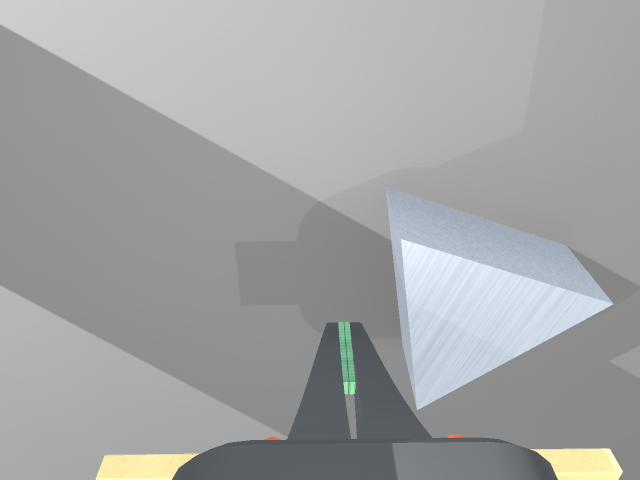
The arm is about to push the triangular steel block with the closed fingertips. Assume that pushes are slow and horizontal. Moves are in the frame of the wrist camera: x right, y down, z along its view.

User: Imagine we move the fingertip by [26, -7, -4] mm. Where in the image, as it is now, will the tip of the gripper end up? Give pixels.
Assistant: [431, 305]

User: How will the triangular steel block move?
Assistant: It slides along with almost no turn.

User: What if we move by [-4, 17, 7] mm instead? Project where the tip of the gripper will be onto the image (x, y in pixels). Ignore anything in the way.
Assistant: [329, 376]

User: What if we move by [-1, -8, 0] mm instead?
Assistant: [340, 299]

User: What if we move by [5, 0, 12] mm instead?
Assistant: [357, 320]
